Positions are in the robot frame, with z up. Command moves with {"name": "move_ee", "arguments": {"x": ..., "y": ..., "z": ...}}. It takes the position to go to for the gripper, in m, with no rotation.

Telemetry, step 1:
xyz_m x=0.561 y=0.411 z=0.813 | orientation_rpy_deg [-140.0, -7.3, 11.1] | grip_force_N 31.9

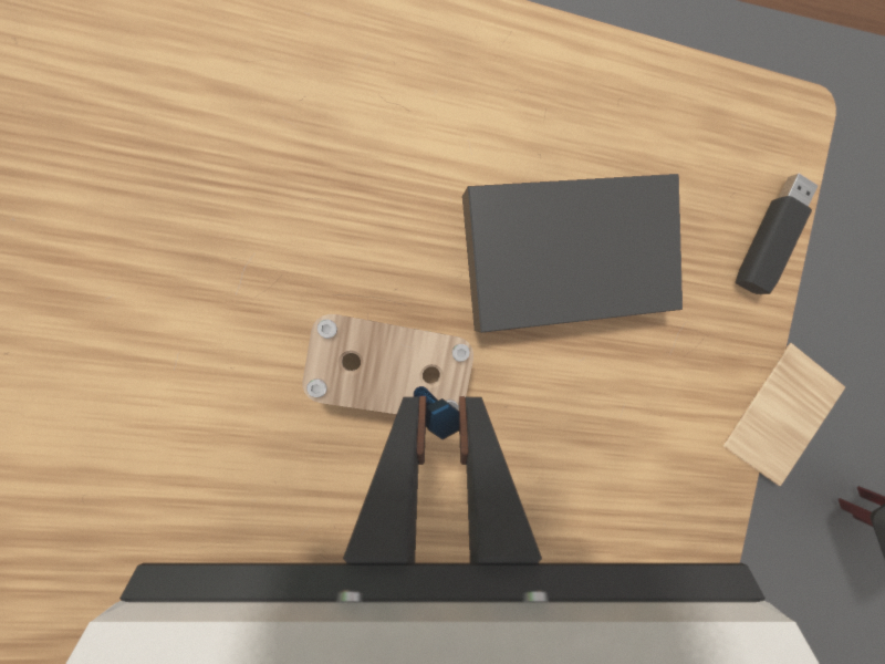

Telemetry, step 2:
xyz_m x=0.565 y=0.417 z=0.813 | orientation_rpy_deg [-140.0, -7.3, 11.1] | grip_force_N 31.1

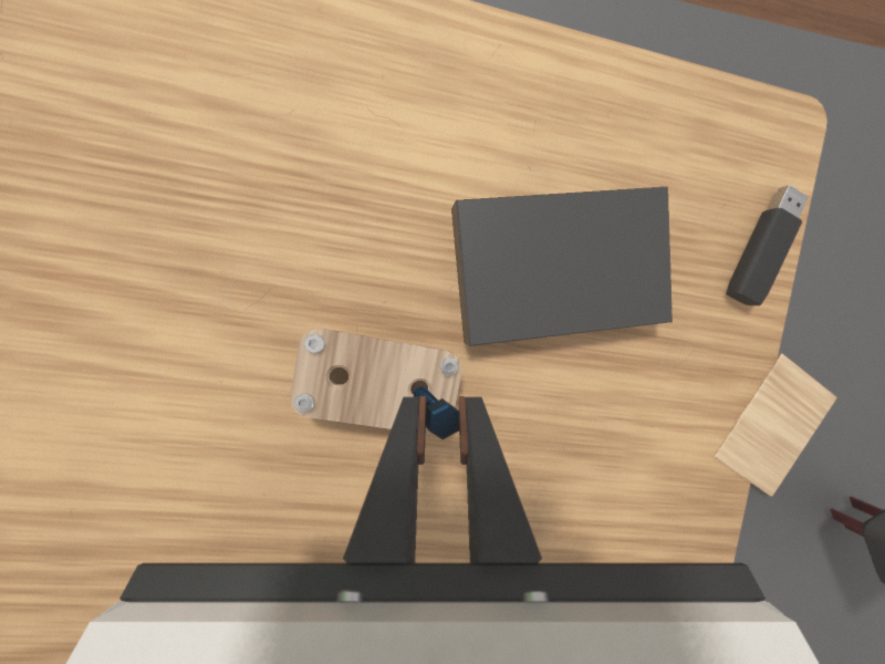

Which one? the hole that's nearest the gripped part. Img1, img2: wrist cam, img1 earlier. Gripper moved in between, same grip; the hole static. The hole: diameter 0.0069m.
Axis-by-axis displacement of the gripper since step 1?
x=0.004 y=0.006 z=0.000
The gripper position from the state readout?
x=0.565 y=0.417 z=0.813
